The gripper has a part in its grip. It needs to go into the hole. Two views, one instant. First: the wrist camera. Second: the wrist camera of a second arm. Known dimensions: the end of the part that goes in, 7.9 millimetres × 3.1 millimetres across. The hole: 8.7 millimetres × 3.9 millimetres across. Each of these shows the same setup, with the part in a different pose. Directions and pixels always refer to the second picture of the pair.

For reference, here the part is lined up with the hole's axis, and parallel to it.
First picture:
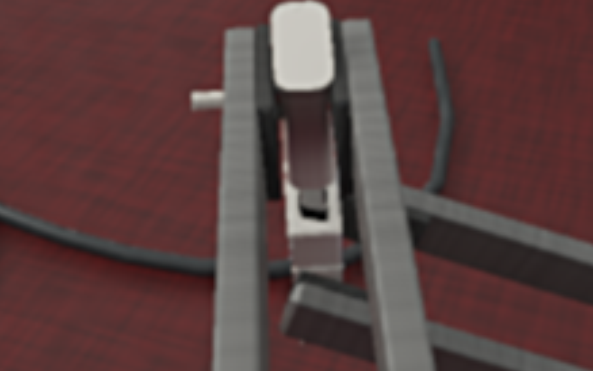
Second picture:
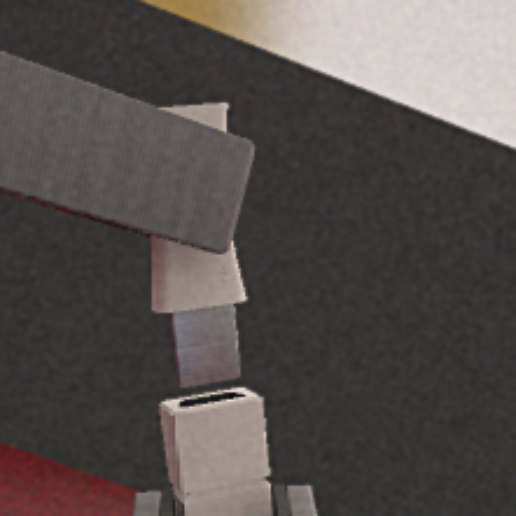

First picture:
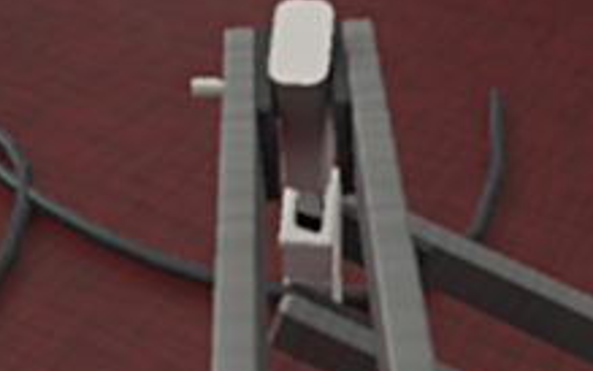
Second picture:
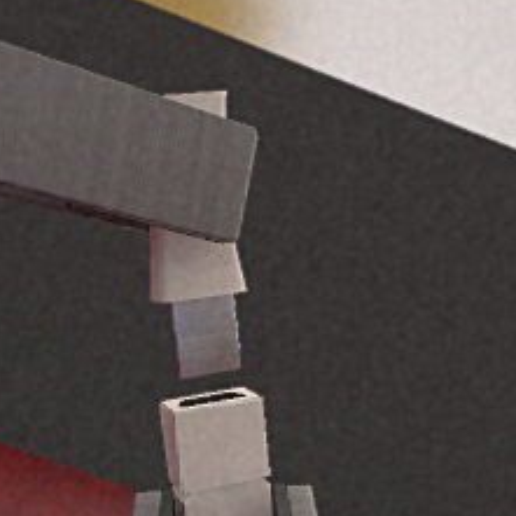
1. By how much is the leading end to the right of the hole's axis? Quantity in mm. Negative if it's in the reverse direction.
0
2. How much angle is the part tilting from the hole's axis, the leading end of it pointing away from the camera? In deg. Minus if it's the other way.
0
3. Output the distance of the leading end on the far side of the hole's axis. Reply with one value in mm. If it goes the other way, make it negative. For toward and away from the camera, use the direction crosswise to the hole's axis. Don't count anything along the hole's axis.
0
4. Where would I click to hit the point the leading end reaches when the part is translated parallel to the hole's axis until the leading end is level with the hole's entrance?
(210, 399)

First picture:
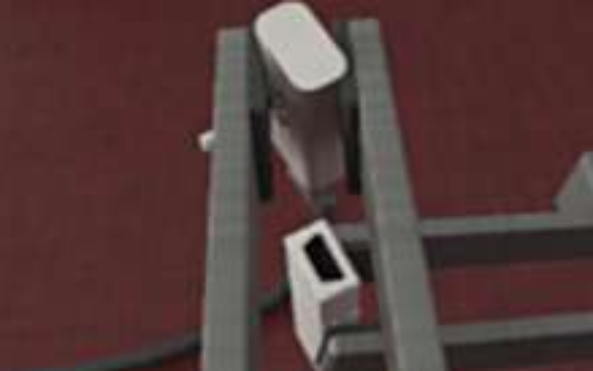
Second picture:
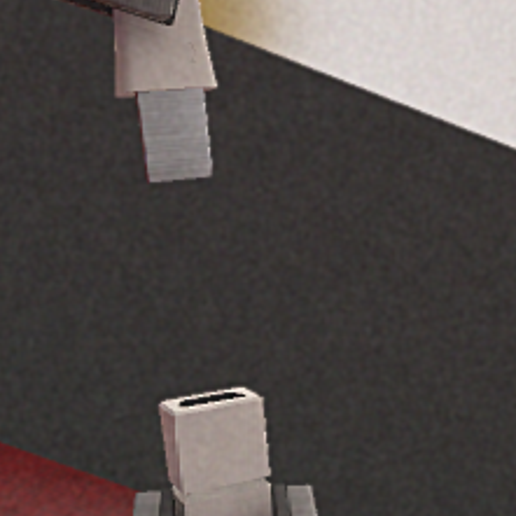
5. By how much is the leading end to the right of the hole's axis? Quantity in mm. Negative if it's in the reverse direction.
-1
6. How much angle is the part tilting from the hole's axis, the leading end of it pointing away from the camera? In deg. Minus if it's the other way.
0
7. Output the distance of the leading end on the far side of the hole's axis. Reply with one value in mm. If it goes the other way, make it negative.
+1
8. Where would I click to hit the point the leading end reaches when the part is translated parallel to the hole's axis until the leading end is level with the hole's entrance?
(202, 397)

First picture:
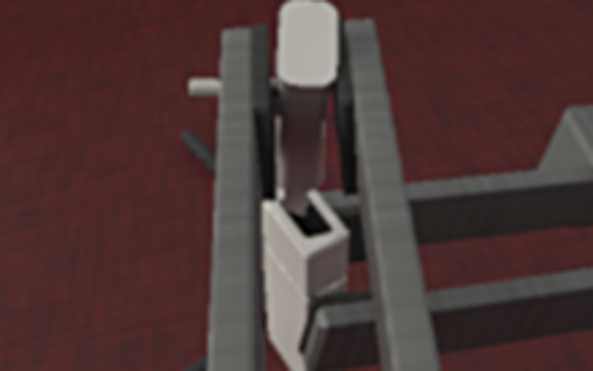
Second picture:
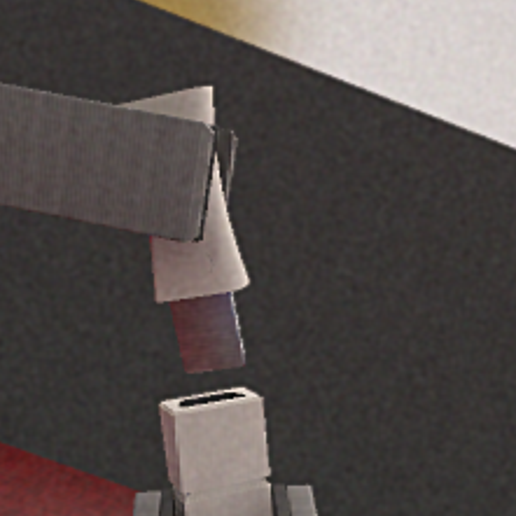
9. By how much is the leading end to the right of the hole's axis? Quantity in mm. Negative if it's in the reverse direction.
+1
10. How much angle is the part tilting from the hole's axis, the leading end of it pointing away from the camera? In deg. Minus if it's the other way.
+2
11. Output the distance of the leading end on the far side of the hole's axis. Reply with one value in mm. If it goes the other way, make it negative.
+1
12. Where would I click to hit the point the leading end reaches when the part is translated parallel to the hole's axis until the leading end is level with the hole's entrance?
(221, 396)
